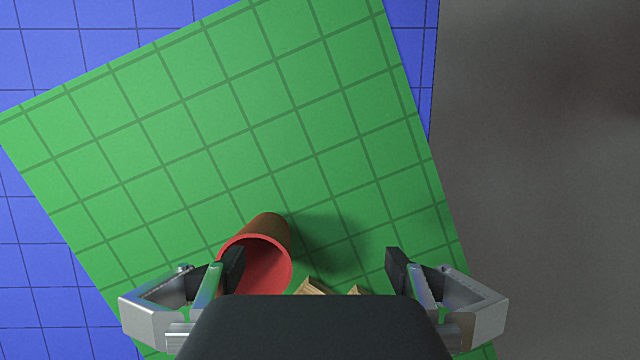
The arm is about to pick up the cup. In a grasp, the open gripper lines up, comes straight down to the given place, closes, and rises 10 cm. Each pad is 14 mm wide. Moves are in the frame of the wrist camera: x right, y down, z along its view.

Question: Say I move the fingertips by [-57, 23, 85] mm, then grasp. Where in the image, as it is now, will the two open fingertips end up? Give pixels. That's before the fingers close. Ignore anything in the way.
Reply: [206, 256] and [297, 257]

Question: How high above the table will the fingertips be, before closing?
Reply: 70 mm

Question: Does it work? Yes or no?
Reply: Yes

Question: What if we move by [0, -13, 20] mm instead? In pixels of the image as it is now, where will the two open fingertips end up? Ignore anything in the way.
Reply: [254, 227] and [377, 228]

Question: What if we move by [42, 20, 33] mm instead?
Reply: [319, 272] and [434, 272]
